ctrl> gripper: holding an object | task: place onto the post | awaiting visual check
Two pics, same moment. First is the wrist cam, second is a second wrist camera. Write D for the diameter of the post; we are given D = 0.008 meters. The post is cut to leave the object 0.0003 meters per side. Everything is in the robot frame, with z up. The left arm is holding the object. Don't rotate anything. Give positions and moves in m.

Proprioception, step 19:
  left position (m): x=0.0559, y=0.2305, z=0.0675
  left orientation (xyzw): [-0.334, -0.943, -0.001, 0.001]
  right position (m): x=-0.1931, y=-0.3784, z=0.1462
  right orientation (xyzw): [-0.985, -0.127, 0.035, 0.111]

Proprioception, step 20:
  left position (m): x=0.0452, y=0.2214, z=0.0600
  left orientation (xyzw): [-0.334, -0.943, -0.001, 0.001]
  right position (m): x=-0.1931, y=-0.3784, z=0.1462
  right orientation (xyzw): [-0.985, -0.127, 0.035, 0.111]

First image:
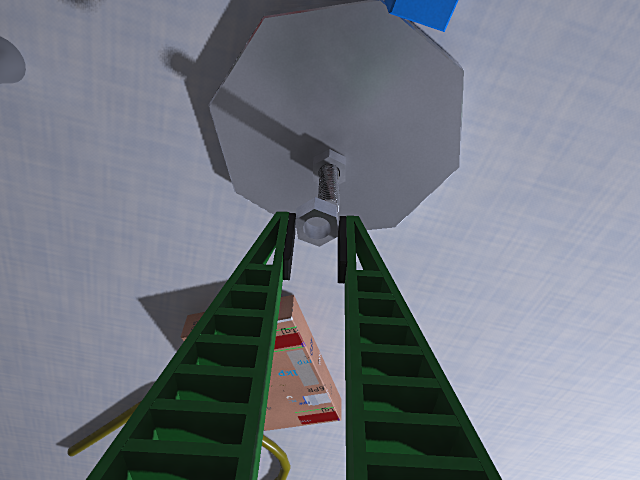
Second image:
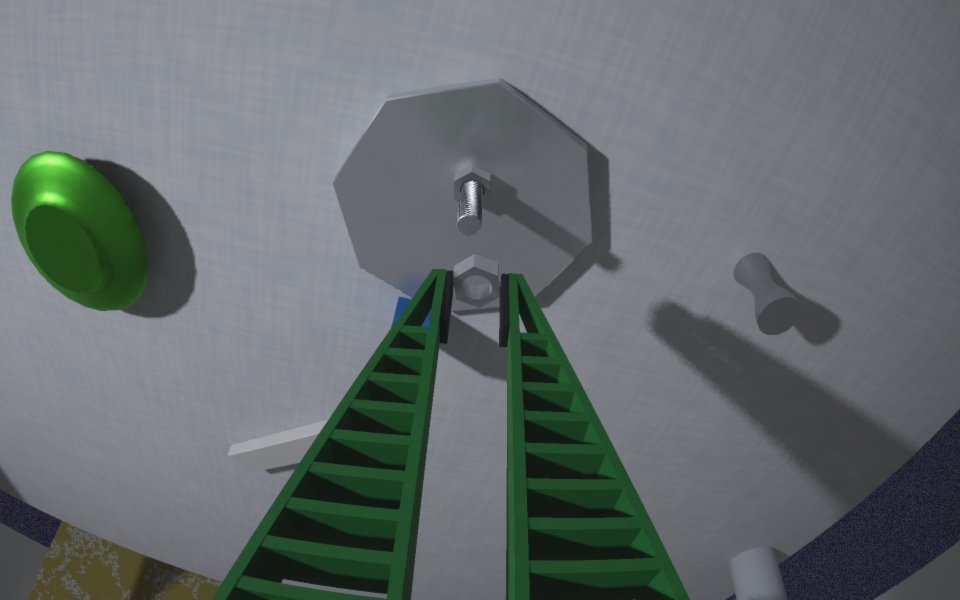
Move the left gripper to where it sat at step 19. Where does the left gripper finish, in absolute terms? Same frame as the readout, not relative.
x=0.0559, y=0.2305, z=0.0675
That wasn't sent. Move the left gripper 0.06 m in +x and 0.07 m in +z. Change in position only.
x=0.0600, y=0.0000, z=0.0700
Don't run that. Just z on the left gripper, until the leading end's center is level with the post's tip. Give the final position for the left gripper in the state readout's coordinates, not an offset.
x=0.0452, y=0.2214, z=0.0450
